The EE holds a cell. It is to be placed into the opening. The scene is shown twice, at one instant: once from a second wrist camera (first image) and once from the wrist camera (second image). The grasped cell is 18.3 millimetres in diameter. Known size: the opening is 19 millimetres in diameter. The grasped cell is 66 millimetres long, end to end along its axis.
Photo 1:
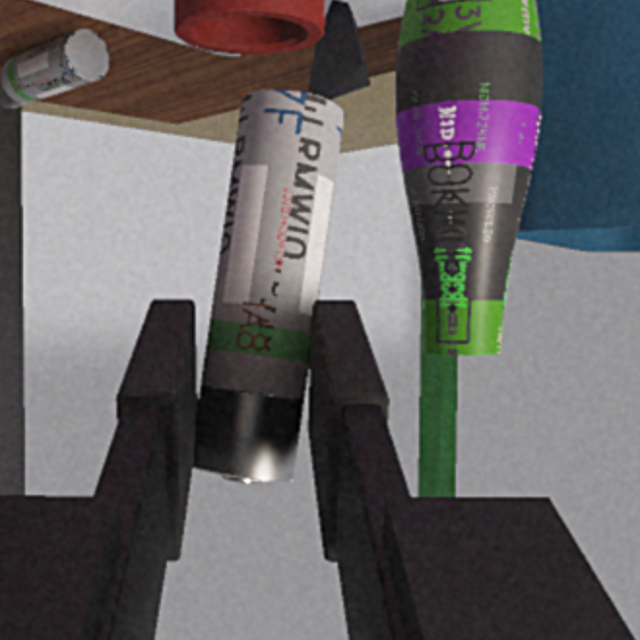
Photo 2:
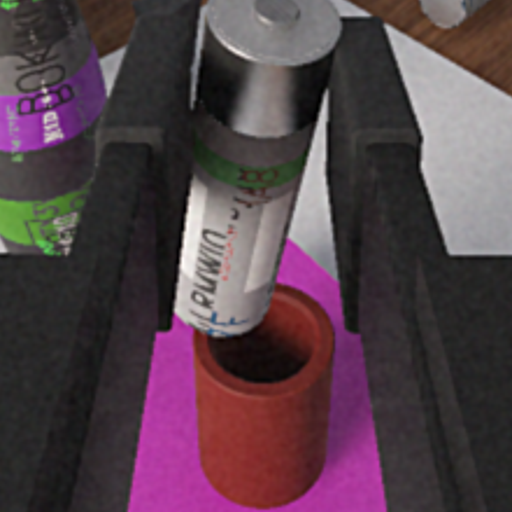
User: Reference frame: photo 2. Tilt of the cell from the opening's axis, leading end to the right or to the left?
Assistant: Left
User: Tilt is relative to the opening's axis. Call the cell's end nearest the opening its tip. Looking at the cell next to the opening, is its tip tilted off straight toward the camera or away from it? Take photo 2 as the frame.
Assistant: Its tip is tilted off away from the camera.
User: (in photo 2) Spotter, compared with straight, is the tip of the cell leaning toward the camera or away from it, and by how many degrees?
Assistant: Away from the camera, 6°
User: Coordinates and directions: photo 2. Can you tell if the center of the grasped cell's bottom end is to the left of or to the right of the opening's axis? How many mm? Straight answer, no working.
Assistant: 7.8 mm left
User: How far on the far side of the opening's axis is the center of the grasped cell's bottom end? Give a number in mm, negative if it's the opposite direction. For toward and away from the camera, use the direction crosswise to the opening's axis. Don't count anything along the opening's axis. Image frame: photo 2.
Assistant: 0.4
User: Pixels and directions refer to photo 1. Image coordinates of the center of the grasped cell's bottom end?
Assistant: x=293, y=106
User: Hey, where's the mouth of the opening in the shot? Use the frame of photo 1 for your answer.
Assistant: x=249, y=34
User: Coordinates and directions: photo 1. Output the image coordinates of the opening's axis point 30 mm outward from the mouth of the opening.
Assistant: x=248, y=206
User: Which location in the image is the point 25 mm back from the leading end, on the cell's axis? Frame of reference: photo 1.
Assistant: x=273, y=246
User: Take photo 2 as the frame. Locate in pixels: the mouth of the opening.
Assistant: x=263, y=336
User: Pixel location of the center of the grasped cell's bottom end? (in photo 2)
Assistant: x=219, y=291
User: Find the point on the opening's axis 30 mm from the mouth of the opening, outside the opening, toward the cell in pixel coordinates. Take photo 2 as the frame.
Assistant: x=265, y=222
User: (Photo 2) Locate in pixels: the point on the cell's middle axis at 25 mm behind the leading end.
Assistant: x=237, y=202
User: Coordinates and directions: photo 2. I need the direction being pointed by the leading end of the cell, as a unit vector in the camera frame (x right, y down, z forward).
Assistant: [-0.15, 0.71, 0.69]
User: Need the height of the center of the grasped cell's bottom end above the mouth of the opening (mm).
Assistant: 12.4
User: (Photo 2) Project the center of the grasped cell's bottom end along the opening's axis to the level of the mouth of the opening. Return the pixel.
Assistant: x=221, y=335
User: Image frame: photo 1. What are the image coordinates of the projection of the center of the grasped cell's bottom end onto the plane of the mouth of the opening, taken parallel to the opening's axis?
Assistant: x=293, y=35
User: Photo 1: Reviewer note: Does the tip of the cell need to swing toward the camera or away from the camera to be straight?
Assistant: The tip needs to swing 6° toward the camera.
